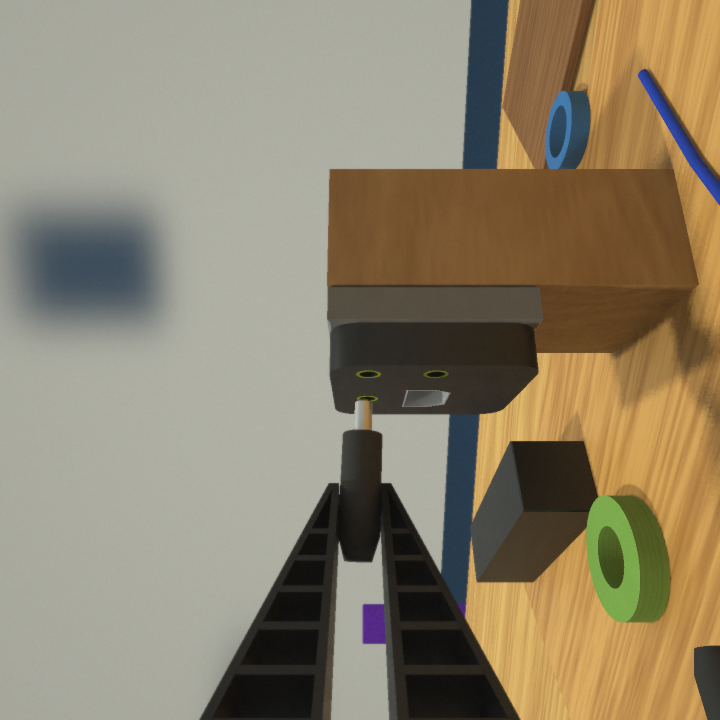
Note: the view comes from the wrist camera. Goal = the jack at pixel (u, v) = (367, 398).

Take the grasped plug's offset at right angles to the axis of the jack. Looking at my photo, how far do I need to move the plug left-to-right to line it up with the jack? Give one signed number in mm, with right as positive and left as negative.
+1 mm
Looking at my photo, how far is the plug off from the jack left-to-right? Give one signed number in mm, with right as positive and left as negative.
-1 mm
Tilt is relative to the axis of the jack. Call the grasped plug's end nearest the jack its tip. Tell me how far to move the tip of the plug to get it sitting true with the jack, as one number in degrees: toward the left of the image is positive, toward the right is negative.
2°
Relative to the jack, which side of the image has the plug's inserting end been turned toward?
Right
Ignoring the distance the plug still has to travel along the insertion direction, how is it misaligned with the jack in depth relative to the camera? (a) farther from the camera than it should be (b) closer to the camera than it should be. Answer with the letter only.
b
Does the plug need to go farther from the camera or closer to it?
Farther from the camera, by 30 mm.
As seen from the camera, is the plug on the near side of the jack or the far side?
near
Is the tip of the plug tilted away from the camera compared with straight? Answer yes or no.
yes
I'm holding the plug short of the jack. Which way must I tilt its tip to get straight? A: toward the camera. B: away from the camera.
A
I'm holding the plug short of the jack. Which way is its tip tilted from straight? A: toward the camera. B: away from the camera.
B
